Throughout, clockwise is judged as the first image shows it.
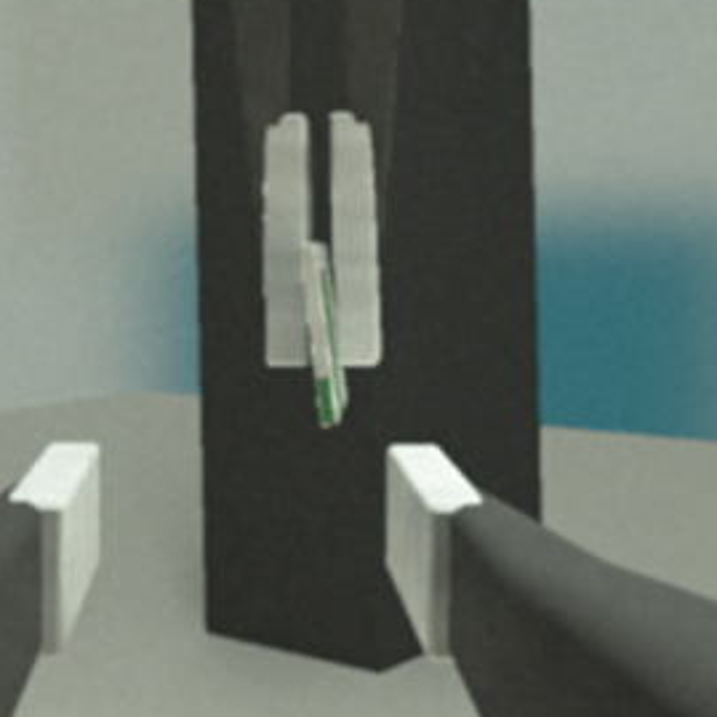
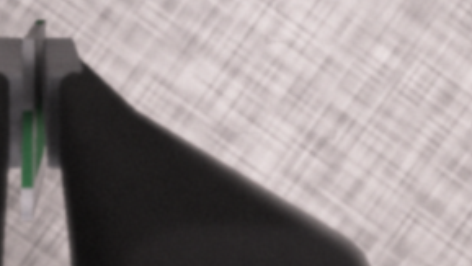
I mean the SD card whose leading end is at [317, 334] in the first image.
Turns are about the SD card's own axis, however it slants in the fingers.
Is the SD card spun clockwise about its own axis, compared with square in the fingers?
no
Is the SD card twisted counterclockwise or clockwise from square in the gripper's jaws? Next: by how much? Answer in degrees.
6 deg counterclockwise
